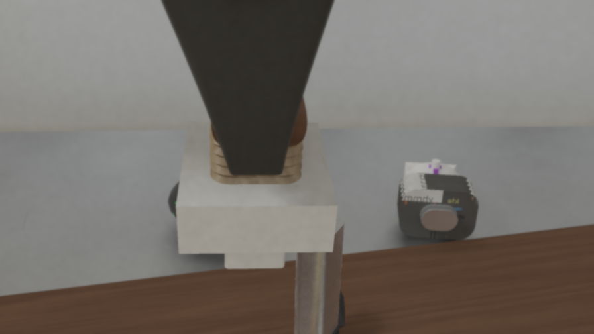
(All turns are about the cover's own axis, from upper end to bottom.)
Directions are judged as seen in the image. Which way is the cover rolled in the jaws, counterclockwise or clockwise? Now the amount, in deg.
4 degrees counterclockwise
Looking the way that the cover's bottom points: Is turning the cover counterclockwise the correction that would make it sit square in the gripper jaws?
no
